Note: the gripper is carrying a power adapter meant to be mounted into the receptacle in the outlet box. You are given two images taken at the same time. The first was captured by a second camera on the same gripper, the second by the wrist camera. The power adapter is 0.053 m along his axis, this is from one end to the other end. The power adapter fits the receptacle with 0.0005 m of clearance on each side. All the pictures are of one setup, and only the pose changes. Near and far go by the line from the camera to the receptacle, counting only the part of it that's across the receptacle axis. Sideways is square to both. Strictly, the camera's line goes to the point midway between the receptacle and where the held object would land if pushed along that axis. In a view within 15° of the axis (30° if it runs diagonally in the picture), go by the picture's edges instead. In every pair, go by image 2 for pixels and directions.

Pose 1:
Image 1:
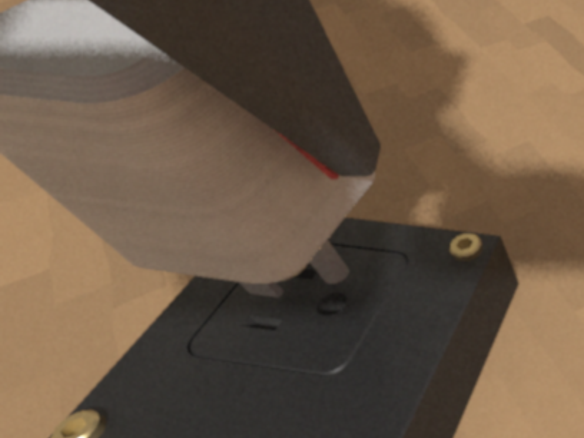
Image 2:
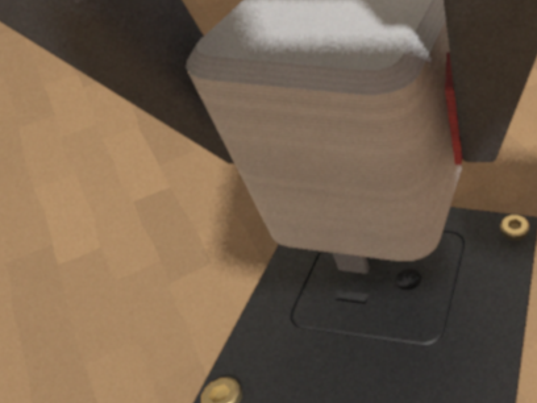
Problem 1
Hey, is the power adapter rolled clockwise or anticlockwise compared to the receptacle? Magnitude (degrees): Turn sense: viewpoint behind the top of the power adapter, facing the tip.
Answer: 1° clockwise
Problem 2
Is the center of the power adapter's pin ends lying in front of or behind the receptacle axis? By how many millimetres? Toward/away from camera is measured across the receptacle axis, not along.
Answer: 4.6 mm behind
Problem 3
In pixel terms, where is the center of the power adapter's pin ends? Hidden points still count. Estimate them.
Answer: (386, 250)
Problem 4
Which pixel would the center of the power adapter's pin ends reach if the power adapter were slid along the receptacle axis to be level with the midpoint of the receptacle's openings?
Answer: (388, 258)
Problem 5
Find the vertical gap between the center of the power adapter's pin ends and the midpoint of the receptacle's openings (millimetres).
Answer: 2.7

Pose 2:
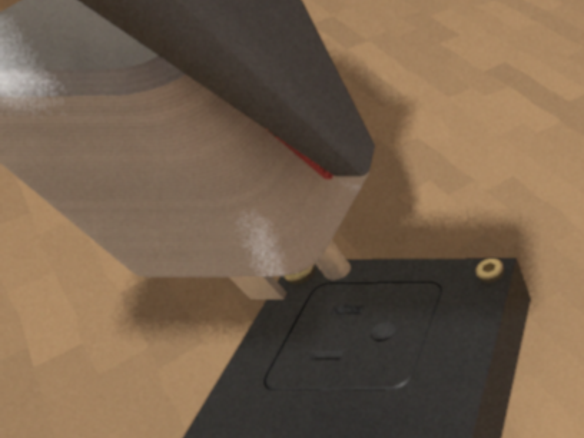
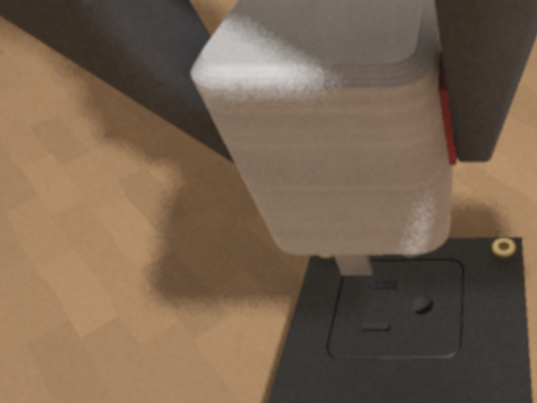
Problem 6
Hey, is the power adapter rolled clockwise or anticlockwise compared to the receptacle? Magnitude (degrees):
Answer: 0°
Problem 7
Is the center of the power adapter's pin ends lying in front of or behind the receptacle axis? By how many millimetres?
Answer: 0.0 mm
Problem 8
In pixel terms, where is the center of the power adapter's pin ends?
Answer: (385, 250)
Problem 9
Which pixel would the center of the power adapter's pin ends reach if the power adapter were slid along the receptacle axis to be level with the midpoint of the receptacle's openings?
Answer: (399, 305)
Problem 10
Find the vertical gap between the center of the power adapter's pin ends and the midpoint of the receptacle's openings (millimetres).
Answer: 21.8

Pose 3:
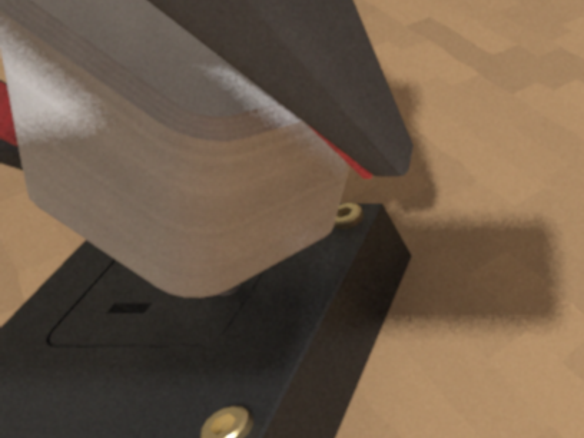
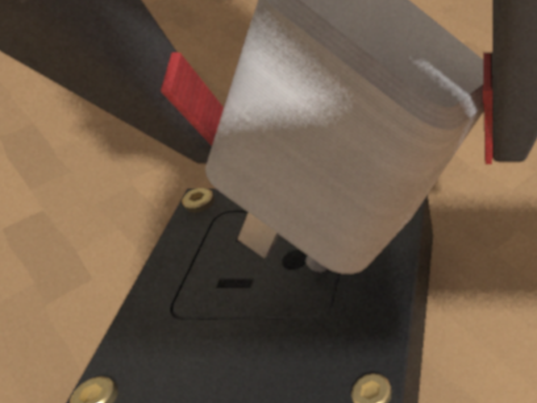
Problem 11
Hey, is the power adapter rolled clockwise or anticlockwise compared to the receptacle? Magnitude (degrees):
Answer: 22° clockwise
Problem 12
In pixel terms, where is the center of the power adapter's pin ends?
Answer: (293, 247)
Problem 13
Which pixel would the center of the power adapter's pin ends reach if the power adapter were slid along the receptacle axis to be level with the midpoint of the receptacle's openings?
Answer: (299, 259)
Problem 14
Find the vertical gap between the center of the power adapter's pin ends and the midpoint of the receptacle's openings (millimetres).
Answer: 3.9

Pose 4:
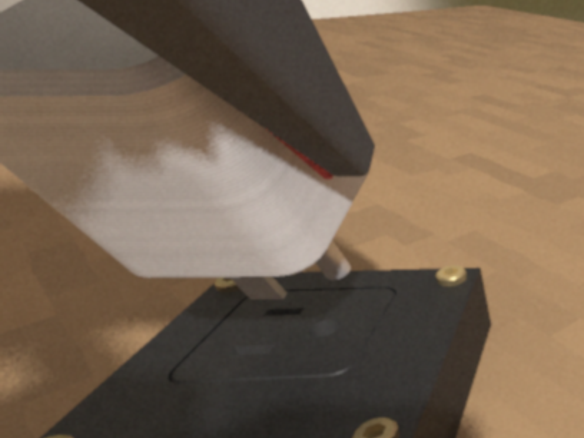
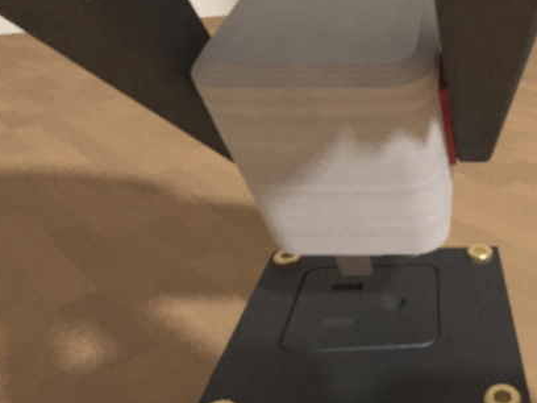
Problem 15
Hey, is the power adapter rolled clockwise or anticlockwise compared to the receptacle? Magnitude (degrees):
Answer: 5° clockwise
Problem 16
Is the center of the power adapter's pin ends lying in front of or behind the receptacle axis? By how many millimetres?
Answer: 3.2 mm behind
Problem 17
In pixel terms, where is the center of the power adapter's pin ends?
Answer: (385, 250)
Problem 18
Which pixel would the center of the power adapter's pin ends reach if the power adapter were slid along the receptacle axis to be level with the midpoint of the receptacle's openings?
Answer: (389, 291)
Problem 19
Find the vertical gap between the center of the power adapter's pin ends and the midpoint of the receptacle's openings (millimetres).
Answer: 11.3

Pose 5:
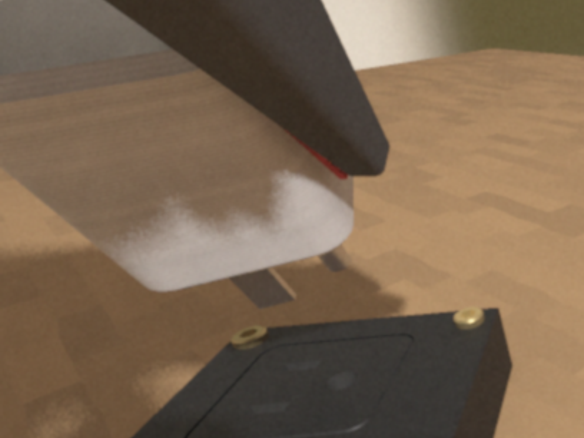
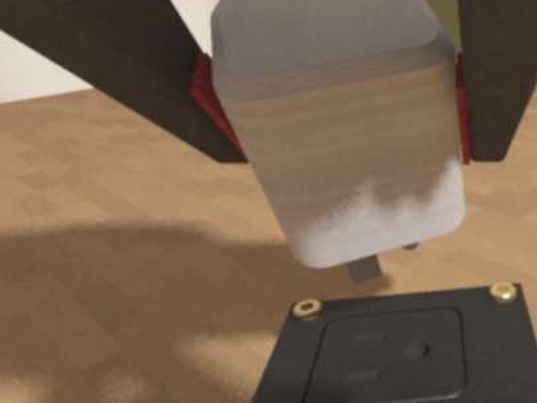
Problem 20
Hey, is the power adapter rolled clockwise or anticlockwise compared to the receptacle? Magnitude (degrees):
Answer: 15° anticlockwise
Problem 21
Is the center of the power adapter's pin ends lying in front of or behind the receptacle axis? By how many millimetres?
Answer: 12.2 mm behind
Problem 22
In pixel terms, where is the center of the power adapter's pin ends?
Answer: (384, 250)
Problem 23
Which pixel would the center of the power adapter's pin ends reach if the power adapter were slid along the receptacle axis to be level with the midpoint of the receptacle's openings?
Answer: (395, 318)
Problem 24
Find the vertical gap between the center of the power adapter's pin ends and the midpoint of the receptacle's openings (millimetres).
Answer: 18.8
